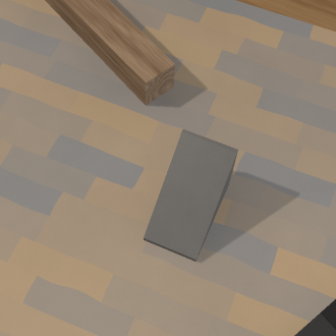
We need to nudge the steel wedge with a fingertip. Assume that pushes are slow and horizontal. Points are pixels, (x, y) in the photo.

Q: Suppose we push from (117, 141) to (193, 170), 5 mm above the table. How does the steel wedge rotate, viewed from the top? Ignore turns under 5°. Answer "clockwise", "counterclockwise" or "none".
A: clockwise
